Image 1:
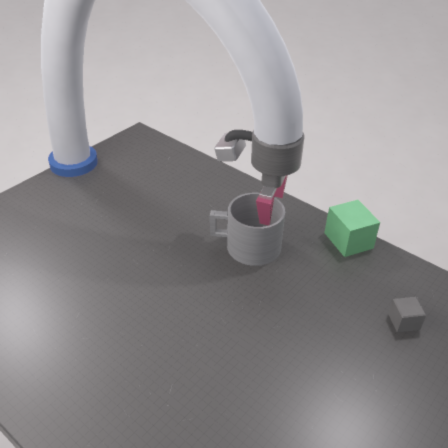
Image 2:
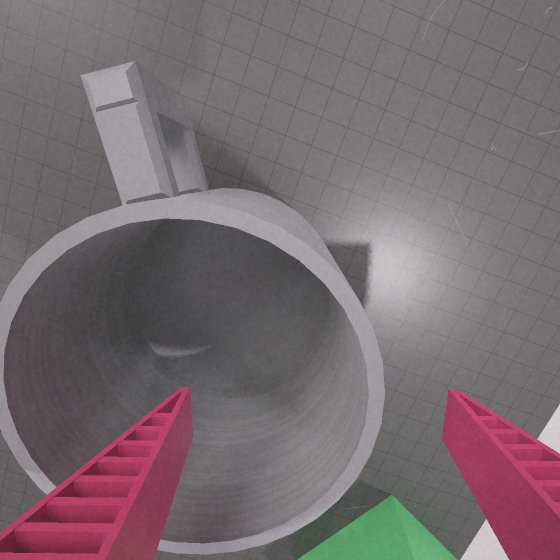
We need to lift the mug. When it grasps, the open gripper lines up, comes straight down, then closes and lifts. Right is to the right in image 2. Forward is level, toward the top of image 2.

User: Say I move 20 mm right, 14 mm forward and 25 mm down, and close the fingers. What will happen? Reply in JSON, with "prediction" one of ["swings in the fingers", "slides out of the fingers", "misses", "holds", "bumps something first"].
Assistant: {"prediction": "holds"}

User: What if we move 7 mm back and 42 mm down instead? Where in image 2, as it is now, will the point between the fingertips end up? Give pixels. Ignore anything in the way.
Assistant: (308, 364)

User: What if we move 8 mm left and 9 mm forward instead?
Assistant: (290, 383)

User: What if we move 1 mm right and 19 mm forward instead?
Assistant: (322, 349)

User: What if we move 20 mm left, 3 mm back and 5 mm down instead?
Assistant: (246, 410)
